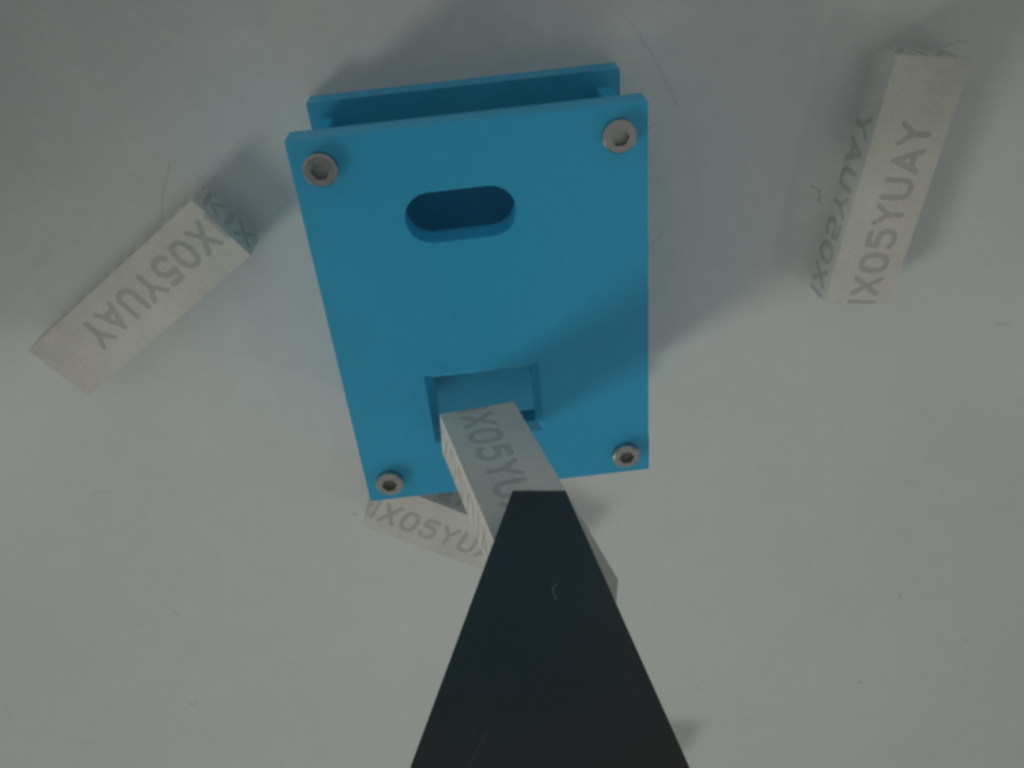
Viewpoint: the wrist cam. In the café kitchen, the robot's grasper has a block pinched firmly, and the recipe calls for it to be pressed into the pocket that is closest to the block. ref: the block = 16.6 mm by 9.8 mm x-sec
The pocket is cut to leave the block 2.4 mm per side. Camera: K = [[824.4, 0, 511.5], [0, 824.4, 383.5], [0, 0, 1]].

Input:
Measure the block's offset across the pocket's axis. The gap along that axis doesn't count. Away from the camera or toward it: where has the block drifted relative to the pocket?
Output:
Away from it

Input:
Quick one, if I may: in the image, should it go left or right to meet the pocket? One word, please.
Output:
right

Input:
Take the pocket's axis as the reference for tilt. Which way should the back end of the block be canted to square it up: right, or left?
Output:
It should be canted left.

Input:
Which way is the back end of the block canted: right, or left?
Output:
It's canted right.

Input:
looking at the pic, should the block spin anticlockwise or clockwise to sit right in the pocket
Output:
anticlockwise

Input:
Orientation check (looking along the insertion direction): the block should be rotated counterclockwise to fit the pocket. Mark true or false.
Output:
True
